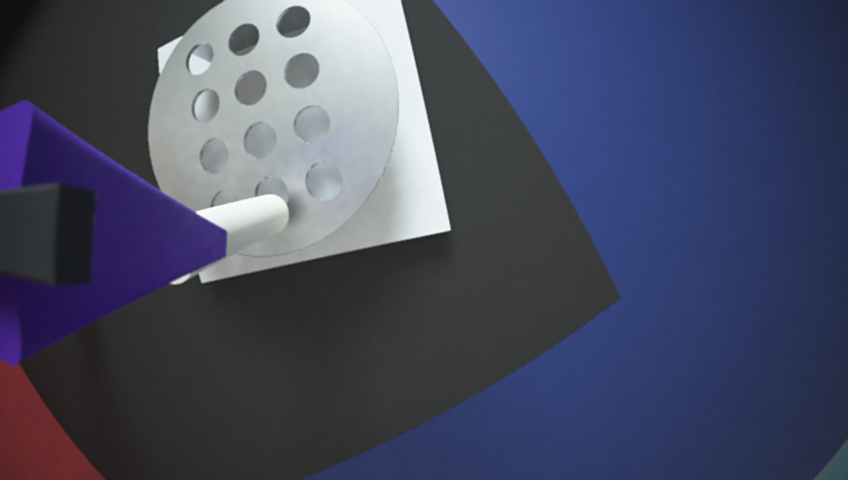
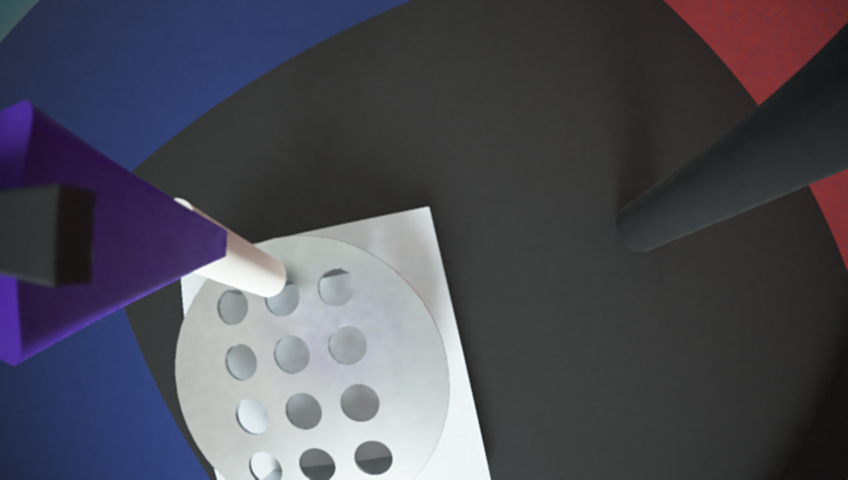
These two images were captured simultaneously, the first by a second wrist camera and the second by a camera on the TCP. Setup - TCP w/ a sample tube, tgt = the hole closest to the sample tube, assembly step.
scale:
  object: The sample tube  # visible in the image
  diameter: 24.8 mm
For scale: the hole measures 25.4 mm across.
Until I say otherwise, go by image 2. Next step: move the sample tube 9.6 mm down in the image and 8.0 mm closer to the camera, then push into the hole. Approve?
Yes. It's already straight, so go ahead.
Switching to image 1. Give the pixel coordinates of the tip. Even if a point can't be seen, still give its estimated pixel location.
(271, 214)
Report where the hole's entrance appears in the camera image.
(271, 194)
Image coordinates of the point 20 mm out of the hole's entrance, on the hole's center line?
(259, 197)
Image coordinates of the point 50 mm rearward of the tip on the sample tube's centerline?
(235, 227)
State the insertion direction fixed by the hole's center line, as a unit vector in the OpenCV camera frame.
[-0.01, -0.20, 0.98]
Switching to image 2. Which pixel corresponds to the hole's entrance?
(281, 297)
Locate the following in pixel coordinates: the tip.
(269, 277)
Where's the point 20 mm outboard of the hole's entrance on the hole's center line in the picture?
(270, 294)
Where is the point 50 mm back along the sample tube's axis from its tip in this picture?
(233, 261)
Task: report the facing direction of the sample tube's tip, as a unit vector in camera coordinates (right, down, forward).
[-0.02, 0.25, 0.97]
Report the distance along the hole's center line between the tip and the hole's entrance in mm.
12.7 mm
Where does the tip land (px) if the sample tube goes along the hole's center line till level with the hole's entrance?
(276, 280)
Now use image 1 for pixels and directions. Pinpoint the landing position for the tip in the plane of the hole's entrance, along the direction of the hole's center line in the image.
(278, 211)
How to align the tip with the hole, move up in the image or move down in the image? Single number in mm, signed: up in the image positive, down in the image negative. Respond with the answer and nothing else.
12.2
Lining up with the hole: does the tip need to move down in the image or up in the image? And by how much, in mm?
Up, 12.2 mm
